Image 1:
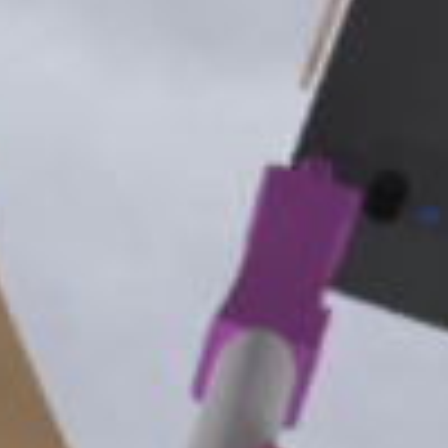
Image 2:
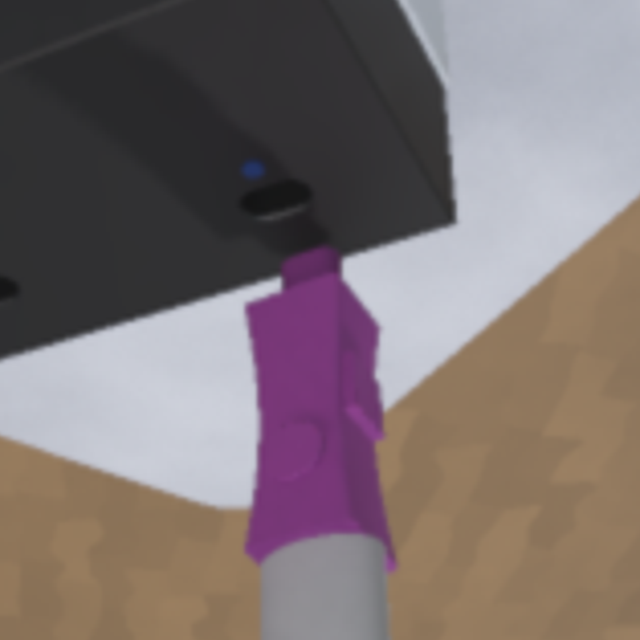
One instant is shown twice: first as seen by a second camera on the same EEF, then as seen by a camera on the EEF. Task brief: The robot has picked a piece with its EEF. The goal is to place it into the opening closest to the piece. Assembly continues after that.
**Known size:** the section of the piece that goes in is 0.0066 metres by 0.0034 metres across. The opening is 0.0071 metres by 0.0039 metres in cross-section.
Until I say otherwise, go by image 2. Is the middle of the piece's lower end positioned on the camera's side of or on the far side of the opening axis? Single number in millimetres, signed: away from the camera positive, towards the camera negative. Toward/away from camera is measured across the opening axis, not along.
7
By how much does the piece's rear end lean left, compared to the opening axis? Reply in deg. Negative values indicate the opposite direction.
-1.4
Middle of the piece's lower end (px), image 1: (313, 179)
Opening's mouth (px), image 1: (385, 197)
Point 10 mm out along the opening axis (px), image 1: (374, 247)
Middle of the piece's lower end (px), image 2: (311, 262)
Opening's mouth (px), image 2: (276, 200)
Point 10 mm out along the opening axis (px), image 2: (274, 279)
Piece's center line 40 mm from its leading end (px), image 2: (324, 621)
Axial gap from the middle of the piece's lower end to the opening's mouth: 2 mm
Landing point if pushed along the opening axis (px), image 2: (311, 250)
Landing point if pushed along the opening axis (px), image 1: (315, 172)
